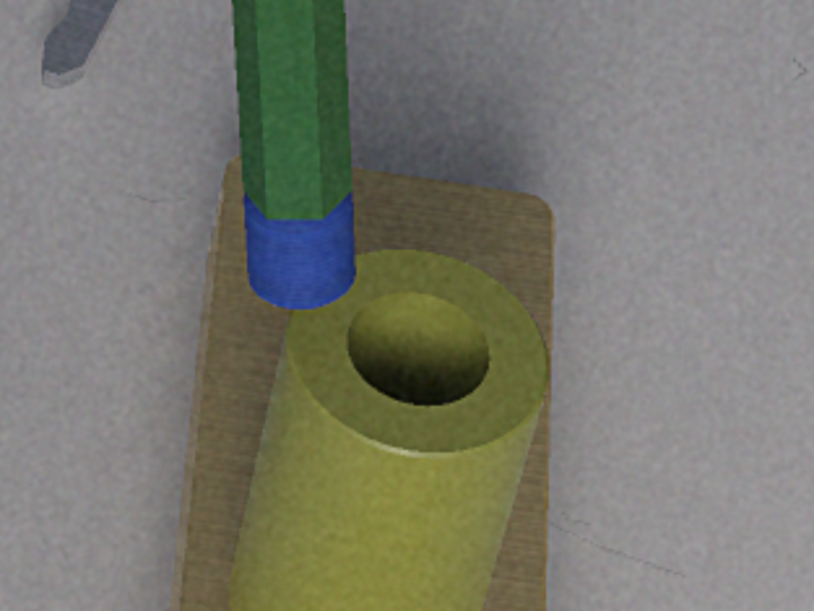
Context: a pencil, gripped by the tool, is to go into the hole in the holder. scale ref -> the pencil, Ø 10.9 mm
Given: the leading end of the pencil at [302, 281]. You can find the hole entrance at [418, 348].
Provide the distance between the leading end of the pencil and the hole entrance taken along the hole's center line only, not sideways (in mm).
4.8

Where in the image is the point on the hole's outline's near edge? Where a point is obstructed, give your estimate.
[405, 403]

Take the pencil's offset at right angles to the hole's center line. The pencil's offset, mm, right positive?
-13.0 mm

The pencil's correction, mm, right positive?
13.0 mm

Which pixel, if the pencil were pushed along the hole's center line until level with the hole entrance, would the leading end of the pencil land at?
[295, 312]

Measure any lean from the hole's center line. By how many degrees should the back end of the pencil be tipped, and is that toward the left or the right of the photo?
12.3°, toward the right.

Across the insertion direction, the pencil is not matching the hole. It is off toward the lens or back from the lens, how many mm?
Back from the lens, 0.7 mm.

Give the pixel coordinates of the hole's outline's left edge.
[348, 331]

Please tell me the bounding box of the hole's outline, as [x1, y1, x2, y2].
[347, 292, 489, 406]

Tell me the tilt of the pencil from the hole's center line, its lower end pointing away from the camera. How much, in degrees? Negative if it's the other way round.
-8.3

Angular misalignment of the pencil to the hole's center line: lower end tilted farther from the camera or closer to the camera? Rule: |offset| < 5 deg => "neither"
closer
